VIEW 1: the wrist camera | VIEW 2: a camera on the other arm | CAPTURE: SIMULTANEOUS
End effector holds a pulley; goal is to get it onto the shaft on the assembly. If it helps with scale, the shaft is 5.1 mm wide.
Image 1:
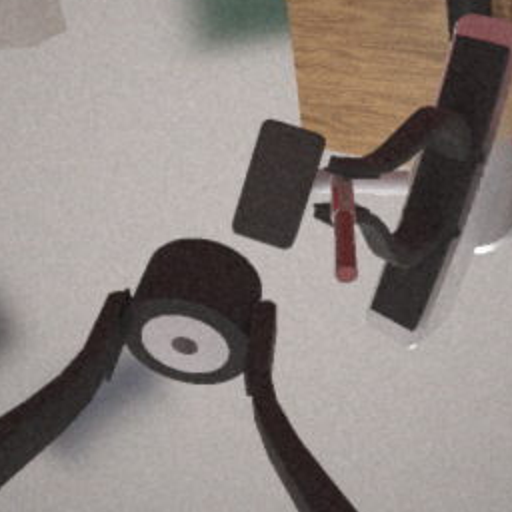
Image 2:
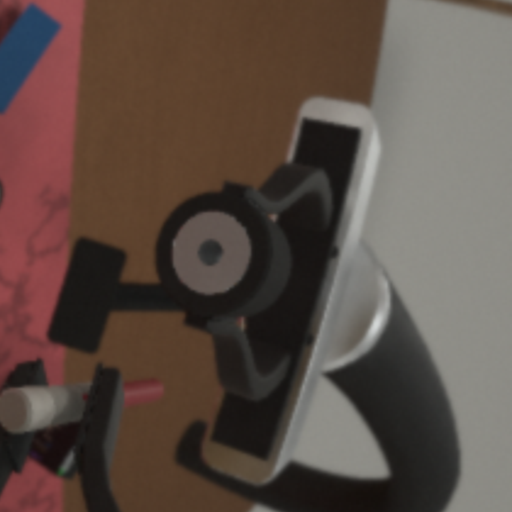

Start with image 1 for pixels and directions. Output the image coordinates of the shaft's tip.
[346, 275]
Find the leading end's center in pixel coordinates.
[204, 282]
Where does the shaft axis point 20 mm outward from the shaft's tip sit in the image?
[349, 342]
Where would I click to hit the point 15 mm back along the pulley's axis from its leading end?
[189, 329]
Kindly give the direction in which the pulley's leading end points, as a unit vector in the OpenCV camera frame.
[0.10, -0.54, 0.84]
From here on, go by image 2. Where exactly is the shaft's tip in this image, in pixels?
[153, 389]
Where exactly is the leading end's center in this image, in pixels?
[210, 252]
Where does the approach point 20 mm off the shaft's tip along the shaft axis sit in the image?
[186, 383]
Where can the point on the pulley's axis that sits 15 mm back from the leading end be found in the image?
[231, 260]
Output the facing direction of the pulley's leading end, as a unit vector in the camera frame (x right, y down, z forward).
[-0.42, -0.14, -0.89]
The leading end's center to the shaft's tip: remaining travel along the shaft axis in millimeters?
0 mm
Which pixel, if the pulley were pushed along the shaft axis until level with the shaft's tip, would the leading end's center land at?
[209, 252]
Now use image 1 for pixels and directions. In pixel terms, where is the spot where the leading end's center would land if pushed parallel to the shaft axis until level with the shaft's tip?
[204, 281]
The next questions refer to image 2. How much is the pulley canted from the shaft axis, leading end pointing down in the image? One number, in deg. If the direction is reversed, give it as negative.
1
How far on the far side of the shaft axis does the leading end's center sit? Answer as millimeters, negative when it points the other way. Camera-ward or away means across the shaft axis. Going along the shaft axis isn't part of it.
-11
